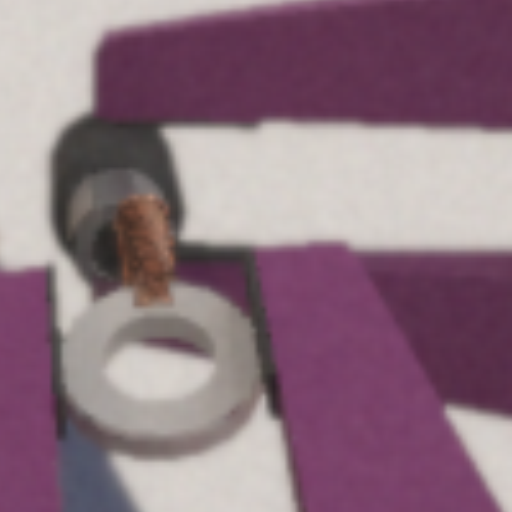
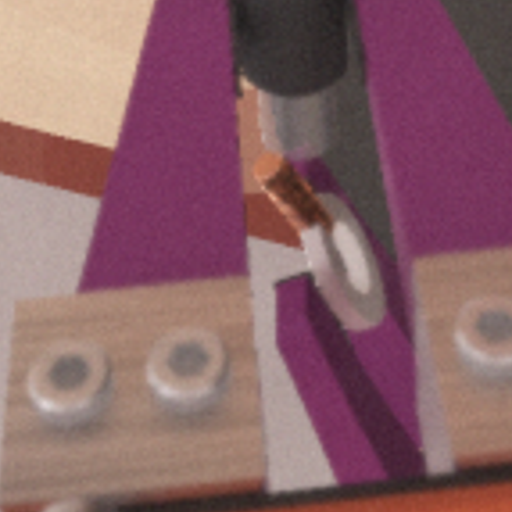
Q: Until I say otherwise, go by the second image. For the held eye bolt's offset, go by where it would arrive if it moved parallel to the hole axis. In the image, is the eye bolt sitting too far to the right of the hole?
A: No
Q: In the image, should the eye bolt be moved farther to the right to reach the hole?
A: Yes
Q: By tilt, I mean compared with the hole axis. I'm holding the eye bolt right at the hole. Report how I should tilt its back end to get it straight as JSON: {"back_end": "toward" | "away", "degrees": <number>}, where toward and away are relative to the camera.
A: {"back_end": "away", "degrees": 2.0}
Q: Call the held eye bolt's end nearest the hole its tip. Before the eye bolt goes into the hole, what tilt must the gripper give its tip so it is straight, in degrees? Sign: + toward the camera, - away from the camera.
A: +2.0°
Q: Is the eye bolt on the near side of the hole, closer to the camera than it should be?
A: Yes
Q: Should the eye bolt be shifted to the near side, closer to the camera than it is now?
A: No
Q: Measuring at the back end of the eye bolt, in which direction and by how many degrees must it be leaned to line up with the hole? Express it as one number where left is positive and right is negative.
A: +27.4°
